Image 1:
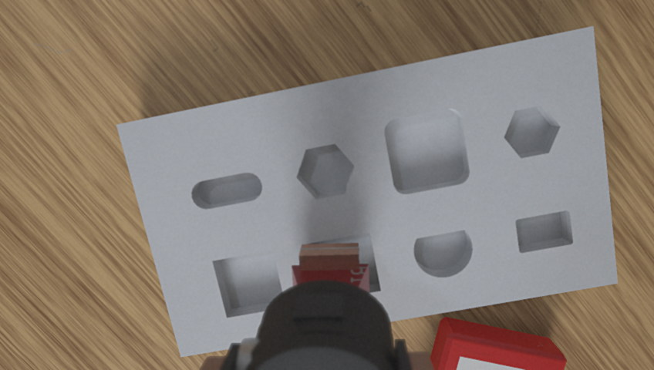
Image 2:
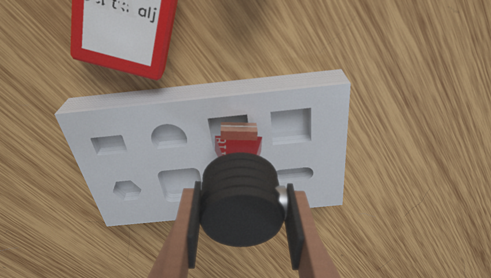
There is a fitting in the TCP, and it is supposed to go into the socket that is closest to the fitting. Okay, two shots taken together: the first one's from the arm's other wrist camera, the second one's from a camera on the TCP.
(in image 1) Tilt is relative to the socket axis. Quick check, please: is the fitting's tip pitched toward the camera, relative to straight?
Yes
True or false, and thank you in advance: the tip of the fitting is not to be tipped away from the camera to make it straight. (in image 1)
False
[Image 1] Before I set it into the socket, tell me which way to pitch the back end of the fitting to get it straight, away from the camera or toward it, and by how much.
Toward the camera by 4°
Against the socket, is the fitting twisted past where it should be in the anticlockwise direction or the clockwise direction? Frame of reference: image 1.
clockwise
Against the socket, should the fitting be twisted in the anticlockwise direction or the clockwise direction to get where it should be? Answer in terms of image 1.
anticlockwise
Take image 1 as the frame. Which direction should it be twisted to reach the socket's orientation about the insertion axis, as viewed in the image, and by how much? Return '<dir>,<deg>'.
counterclockwise,9
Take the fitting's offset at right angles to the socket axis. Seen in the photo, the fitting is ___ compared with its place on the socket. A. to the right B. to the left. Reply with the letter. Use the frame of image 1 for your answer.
B
